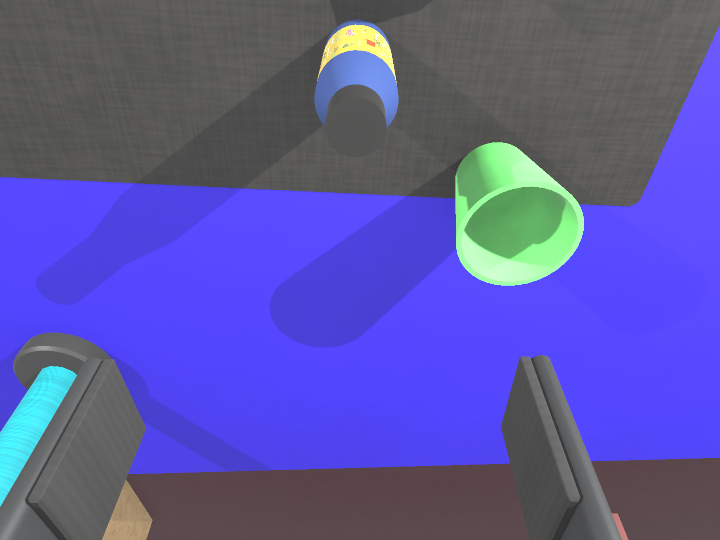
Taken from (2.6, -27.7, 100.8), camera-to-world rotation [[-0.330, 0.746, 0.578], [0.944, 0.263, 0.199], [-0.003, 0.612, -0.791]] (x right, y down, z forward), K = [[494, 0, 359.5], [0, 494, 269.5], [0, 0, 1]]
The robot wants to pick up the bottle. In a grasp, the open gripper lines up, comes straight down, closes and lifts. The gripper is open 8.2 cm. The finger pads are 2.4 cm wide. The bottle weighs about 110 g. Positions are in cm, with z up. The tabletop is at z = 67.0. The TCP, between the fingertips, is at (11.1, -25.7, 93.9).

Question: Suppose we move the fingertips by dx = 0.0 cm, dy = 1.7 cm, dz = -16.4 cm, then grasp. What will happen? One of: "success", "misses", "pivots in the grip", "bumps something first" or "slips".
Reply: success

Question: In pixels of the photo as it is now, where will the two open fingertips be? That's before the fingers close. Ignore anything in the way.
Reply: (292, 129) and (461, 127)

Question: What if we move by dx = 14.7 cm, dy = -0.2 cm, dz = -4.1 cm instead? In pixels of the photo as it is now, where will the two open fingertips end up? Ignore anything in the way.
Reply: (140, 513) and (320, 513)

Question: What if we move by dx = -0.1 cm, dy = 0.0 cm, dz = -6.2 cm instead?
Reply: (204, 232) and (464, 230)

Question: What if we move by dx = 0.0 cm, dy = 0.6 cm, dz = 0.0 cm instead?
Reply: (161, 400) and (534, 398)

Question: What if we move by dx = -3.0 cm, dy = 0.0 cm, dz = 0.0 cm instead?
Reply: (142, 296) and (592, 293)

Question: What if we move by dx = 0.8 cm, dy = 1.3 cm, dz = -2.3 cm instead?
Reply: (213, 353) and (517, 351)
